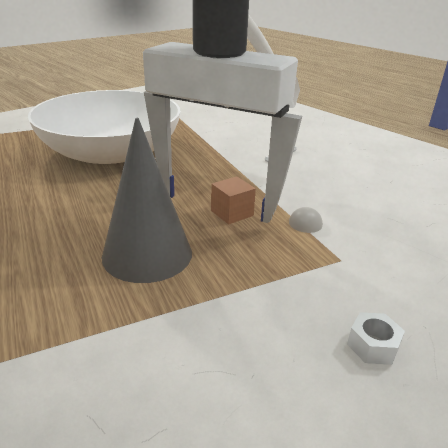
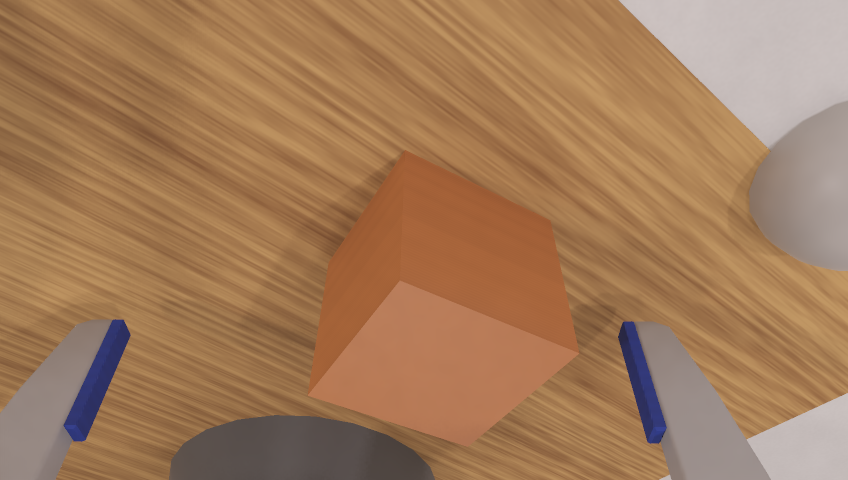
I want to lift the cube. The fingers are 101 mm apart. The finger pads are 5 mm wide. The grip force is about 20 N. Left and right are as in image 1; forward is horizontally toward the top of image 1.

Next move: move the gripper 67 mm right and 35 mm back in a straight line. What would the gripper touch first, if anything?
The cube
